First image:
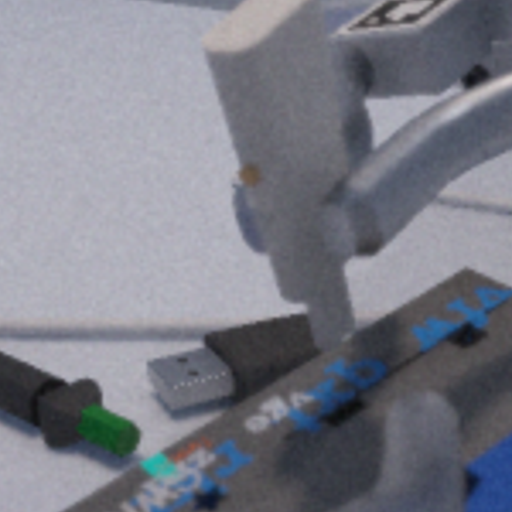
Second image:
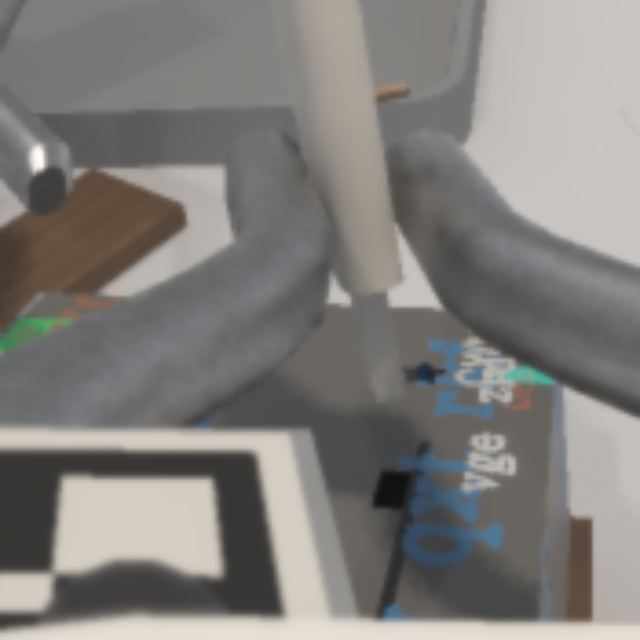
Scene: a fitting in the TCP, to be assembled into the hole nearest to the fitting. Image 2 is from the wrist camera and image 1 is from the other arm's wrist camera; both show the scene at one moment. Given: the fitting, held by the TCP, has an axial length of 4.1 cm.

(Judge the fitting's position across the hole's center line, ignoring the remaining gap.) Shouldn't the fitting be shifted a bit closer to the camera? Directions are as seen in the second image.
No

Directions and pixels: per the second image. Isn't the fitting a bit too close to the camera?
Yes

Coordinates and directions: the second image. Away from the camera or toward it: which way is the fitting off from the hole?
toward

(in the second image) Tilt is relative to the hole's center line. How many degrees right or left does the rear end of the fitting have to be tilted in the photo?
5° right.

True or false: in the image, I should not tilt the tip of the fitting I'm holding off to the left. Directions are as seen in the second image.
False

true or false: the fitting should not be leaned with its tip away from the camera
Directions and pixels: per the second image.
false

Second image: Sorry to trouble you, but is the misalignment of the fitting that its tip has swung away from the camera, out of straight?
No

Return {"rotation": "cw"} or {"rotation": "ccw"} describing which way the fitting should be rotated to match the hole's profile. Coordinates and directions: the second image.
{"rotation": "cw"}

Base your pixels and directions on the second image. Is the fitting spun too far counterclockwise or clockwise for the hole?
Counterclockwise

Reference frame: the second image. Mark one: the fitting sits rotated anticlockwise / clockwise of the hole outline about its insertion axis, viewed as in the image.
anticlockwise
